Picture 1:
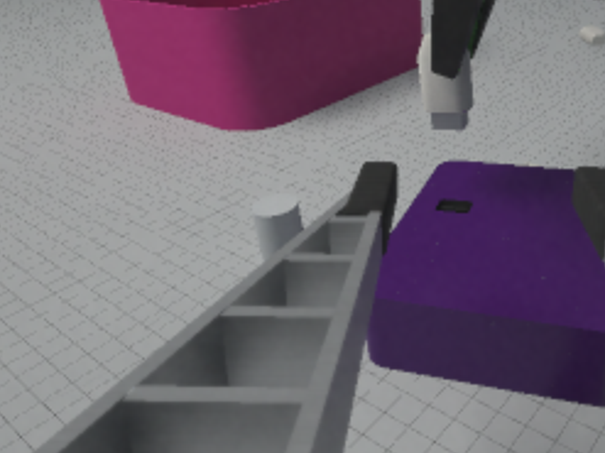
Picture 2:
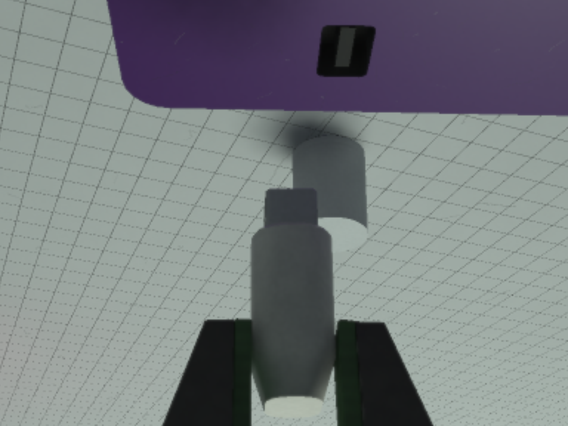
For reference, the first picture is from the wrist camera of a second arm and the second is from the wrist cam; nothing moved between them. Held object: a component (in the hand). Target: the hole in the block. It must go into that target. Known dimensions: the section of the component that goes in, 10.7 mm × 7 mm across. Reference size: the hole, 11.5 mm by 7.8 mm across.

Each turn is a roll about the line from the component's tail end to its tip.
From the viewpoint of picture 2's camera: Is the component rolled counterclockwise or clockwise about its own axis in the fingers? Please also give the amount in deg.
0°
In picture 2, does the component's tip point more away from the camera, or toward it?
Away
